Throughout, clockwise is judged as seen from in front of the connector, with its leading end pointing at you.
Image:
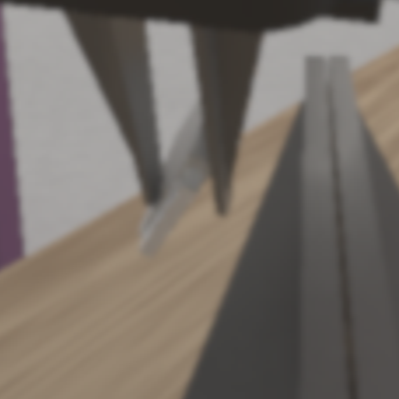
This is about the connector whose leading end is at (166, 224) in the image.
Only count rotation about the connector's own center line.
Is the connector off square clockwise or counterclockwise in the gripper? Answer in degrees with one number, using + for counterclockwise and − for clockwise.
-26
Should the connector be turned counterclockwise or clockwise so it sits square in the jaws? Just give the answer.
Counterclockwise
